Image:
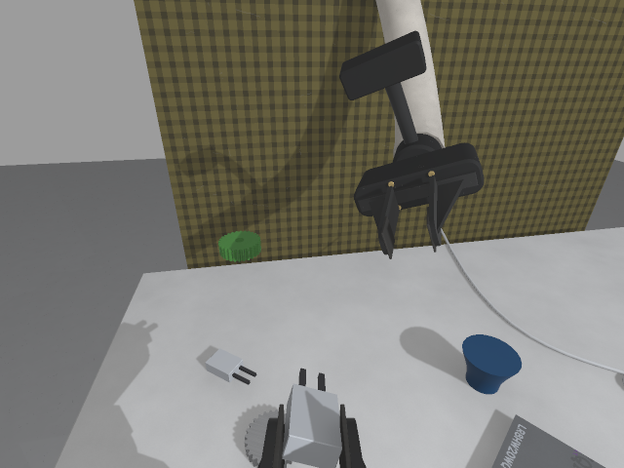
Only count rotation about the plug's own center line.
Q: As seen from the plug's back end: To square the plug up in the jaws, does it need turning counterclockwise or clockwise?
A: Counterclockwise
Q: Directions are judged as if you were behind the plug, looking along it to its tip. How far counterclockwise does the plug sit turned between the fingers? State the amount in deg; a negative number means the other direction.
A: -16
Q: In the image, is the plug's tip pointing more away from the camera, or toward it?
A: Away
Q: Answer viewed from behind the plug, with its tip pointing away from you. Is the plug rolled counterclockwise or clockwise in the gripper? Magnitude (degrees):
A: 16° clockwise
